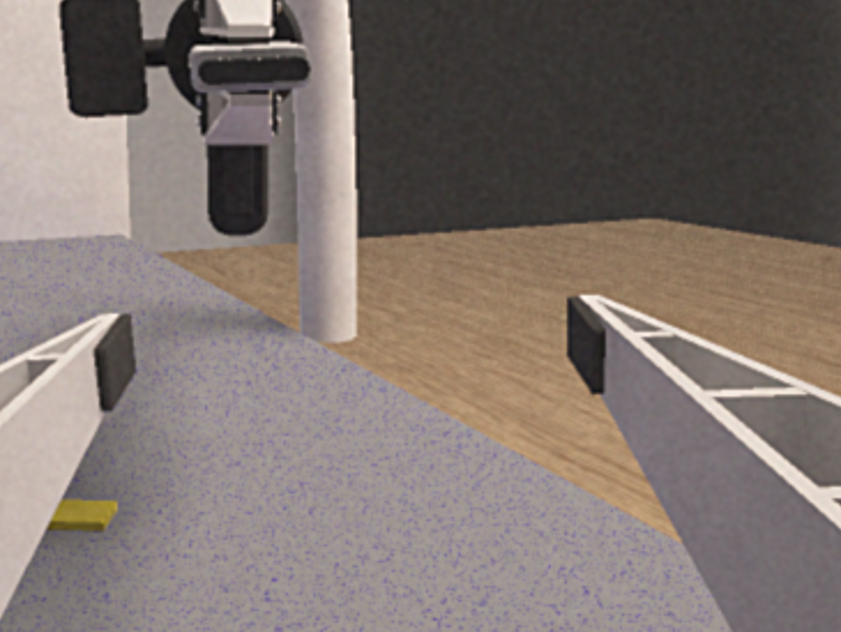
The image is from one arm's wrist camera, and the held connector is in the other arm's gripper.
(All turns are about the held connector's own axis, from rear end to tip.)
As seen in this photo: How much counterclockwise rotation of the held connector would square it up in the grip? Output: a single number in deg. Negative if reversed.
-3
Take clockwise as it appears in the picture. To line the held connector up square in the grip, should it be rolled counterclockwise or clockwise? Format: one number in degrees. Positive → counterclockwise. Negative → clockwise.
-3
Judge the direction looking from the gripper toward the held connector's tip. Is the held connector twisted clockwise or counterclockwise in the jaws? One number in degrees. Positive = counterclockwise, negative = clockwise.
-3
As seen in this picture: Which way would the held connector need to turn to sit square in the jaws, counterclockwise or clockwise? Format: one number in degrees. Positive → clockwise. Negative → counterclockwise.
3
